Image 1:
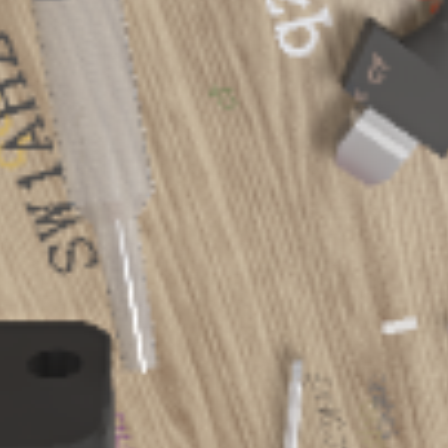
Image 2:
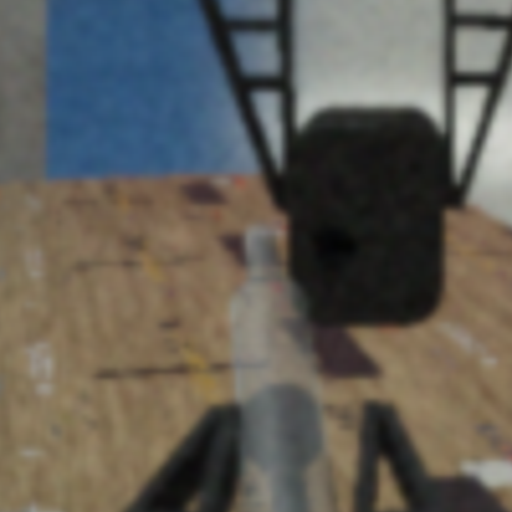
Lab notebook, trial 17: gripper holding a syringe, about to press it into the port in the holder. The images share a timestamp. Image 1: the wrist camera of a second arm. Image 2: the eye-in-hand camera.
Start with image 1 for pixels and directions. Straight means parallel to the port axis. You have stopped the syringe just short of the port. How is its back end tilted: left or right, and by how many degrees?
Left, 8.4°

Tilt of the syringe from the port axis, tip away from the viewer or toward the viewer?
toward

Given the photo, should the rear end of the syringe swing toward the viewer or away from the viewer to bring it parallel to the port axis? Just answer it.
toward

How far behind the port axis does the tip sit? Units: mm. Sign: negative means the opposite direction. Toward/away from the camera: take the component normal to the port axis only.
-3.3

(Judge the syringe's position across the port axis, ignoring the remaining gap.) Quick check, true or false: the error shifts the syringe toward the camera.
True
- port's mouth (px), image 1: (54, 363)
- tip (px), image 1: (140, 366)
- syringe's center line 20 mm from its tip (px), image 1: (114, 215)
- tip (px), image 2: (261, 235)
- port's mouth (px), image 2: (333, 249)
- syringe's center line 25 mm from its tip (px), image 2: (269, 317)
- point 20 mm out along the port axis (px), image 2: (323, 282)
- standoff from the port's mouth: 1.1 mm
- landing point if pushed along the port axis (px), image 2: (262, 234)
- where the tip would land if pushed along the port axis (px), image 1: (140, 373)
